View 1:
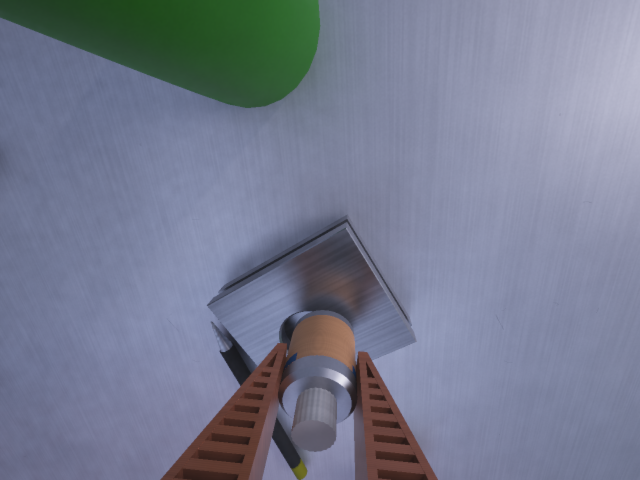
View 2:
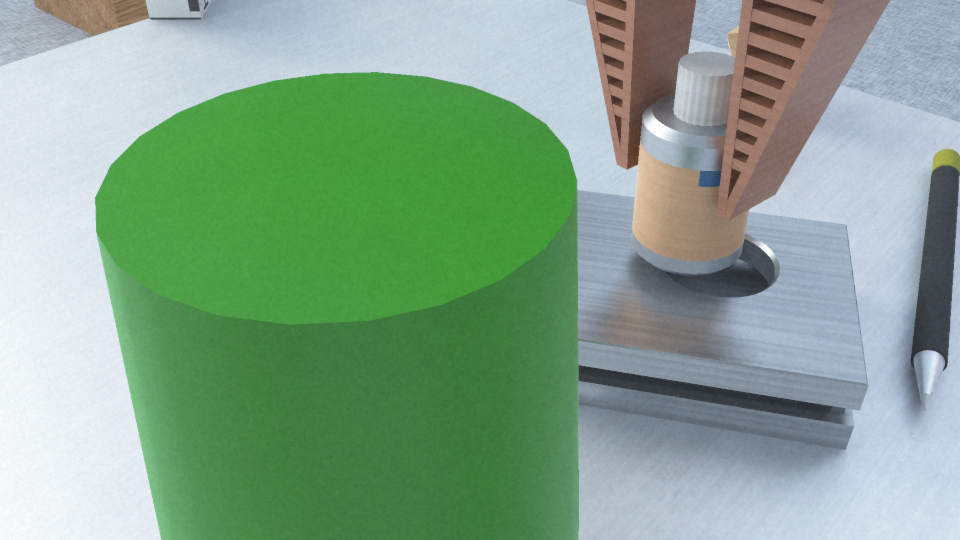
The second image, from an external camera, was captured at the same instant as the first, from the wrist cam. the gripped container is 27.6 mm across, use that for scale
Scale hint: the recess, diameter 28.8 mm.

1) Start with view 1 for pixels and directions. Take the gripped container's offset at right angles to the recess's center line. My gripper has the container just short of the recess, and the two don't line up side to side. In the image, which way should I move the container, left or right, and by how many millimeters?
Left, 6 mm
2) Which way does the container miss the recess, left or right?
right
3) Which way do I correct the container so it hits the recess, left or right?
left
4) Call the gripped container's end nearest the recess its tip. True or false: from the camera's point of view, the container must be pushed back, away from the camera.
True
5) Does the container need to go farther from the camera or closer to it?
Farther from the camera, by 6 mm.
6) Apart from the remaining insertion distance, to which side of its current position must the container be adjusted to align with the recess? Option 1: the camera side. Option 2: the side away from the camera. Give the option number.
2
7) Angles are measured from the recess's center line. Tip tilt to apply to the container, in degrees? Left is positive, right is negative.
-1.9°
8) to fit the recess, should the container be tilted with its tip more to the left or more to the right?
right
